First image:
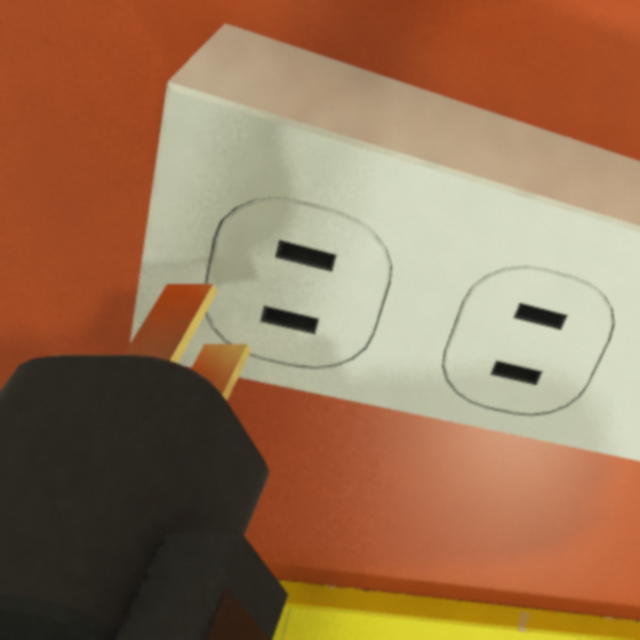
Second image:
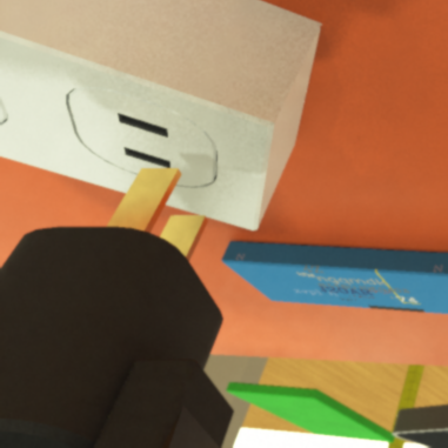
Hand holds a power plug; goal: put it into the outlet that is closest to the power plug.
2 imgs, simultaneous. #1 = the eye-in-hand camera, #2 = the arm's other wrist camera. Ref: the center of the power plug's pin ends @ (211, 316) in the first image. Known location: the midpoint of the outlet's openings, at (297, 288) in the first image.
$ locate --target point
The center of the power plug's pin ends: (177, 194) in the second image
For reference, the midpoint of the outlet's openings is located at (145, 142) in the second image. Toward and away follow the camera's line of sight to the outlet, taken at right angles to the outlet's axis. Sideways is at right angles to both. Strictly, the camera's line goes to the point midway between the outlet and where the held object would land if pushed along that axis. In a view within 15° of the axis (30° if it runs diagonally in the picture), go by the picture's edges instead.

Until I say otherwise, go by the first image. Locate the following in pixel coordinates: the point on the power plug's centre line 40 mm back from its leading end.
(60, 594)

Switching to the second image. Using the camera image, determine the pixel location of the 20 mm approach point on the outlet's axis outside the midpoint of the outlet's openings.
(87, 240)

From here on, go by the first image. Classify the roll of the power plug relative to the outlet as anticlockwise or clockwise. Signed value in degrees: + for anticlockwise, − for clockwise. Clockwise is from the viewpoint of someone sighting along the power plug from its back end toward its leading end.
25

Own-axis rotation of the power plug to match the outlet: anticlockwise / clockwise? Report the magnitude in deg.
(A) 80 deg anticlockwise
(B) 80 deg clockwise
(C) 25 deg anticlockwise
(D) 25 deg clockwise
D

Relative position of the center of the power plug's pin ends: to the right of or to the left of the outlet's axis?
left

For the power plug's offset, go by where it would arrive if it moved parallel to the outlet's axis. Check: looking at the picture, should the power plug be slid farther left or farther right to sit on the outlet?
Farther right

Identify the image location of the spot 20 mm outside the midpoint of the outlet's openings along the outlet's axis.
(259, 376)

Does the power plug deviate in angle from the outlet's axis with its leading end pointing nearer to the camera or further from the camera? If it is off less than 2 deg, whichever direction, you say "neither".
nearer

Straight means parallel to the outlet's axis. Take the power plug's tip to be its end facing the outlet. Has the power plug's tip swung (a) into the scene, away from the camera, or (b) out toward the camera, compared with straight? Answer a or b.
b

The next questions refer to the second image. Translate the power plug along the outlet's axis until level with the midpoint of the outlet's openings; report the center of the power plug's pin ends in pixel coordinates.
(198, 154)

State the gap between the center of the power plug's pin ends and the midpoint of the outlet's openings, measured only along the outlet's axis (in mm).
8.4 mm

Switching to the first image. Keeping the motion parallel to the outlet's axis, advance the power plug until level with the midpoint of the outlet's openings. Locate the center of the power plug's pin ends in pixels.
(230, 282)

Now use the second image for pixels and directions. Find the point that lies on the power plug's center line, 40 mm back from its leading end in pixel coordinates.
(57, 418)

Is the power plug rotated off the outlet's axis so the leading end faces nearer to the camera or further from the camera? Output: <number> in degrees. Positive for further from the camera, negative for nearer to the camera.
13

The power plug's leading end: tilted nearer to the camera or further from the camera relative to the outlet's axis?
further
